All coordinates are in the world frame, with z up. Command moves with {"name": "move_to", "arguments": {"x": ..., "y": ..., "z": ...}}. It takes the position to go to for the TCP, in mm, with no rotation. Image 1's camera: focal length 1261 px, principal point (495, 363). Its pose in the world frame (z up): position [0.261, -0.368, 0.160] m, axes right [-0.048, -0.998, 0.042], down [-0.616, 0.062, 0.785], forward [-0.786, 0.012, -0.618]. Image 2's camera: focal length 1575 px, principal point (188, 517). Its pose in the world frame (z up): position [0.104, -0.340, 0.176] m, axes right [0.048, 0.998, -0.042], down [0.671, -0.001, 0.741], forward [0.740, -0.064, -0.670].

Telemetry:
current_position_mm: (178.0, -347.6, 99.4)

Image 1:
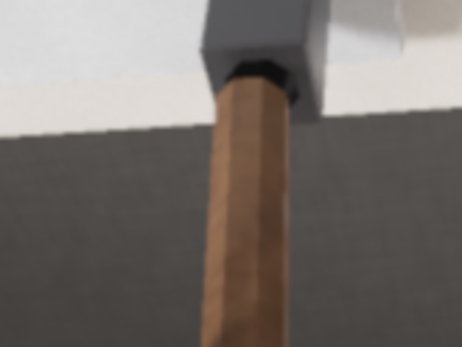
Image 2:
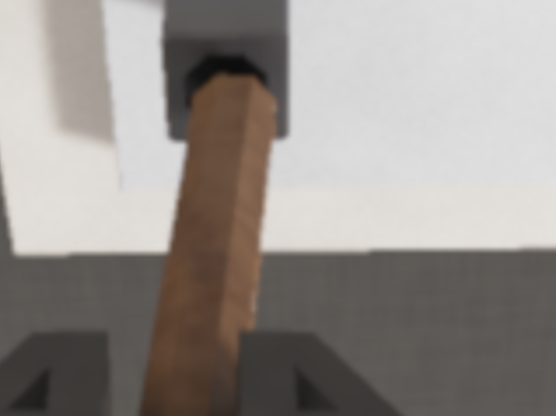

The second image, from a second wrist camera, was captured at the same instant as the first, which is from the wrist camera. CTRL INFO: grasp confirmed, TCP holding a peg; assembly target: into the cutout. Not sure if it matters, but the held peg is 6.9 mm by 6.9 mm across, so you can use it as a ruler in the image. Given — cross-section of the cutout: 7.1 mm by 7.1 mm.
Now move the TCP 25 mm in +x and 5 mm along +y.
{"name": "move_to", "arguments": {"x": 203.0, "y": -342.6, "z": 99.4}}

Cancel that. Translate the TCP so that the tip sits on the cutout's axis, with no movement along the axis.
{"name": "move_to", "arguments": {"x": 177.8, "y": -348.4, "z": 99.4}}
